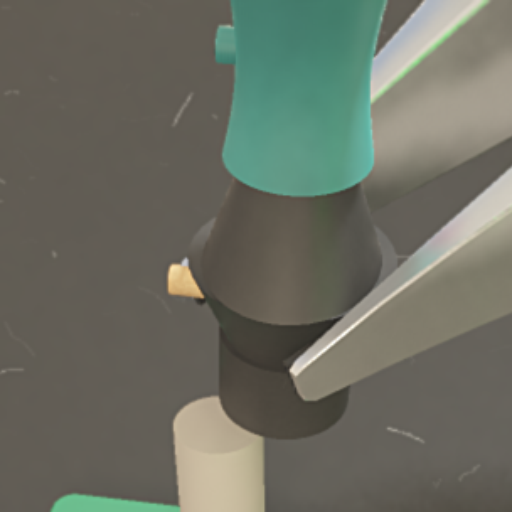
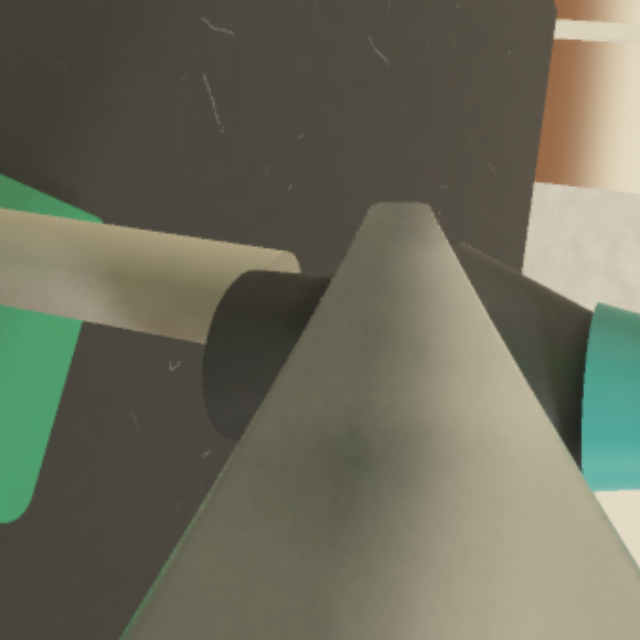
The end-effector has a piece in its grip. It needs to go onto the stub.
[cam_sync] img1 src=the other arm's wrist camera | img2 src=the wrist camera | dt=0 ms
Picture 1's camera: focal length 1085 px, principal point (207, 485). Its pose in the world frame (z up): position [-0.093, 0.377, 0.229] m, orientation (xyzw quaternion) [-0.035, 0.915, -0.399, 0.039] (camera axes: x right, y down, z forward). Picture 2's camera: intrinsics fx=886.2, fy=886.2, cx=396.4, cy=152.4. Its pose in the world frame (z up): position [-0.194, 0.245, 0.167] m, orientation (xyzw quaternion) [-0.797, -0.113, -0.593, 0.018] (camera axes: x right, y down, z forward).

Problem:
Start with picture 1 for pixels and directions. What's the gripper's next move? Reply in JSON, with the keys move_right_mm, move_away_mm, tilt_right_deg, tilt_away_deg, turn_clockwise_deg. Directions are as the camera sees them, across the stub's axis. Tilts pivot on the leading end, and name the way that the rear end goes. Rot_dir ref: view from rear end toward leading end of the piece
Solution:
{"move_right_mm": -10.7, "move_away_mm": -5.8, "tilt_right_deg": -2, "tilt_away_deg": 4, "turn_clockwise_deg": 0}
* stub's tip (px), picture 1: (218, 424)
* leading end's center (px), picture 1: (283, 395)
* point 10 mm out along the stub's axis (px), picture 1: (215, 374)
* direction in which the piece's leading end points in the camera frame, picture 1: [0.01, 0.69, 0.73]
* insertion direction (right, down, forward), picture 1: [0.04, 0.73, 0.68]
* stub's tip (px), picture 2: (279, 303)
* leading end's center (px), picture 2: (245, 353)
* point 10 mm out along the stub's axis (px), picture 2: (346, 314)
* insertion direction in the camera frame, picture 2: [-0.95, -0.11, 0.30]
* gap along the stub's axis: 1 mm
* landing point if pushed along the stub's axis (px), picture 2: (238, 351)
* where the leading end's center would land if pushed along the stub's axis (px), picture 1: (283, 400)
